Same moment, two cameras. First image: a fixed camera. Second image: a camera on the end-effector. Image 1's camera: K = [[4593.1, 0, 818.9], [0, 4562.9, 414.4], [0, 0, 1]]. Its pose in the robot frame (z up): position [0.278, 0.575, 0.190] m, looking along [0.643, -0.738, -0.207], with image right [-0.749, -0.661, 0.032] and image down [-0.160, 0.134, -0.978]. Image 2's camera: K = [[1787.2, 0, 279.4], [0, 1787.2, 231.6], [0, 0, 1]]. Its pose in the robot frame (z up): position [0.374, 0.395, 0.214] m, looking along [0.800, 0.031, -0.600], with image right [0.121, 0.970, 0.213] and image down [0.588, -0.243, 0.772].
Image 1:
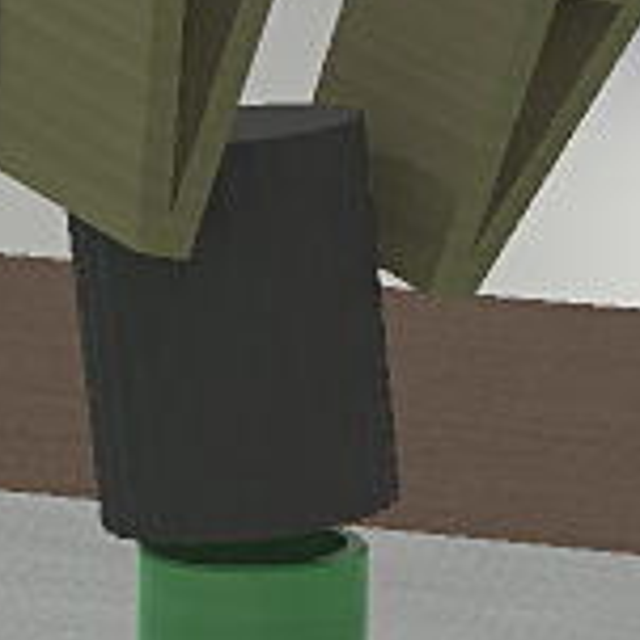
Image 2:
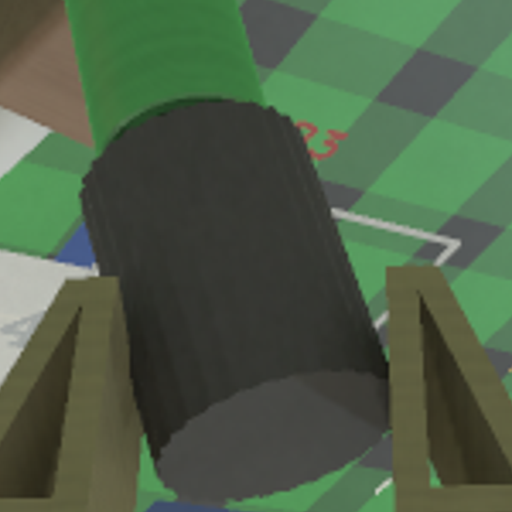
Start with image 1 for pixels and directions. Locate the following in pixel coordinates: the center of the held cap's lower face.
(251, 509)
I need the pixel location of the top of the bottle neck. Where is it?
(253, 541)
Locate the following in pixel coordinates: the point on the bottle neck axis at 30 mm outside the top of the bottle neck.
(256, 51)
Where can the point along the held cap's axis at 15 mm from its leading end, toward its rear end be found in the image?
(226, 266)
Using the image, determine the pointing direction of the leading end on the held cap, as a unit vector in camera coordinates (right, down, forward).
[0.08, 0.98, 0.20]
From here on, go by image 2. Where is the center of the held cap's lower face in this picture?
(193, 175)
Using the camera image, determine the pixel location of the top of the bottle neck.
(187, 156)
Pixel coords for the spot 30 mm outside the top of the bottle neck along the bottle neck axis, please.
(268, 485)
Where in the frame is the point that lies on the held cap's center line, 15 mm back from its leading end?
(246, 337)
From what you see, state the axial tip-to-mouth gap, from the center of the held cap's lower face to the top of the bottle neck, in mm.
2.0
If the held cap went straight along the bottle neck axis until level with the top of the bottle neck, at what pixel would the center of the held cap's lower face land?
(188, 156)
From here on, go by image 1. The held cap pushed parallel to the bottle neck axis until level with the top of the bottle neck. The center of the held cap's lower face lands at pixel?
(251, 541)
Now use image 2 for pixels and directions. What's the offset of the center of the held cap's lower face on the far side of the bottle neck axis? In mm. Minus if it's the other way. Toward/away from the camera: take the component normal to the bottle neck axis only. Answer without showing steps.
0.1
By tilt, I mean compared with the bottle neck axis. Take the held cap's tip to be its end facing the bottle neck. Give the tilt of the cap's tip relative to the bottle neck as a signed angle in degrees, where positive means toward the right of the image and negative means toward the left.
-4°
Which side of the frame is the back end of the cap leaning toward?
Right
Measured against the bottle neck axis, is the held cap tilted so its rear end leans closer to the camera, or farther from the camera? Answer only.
farther
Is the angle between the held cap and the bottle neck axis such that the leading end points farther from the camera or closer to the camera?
closer
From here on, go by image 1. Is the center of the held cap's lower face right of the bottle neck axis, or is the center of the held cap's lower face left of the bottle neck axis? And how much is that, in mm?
0.1 mm left
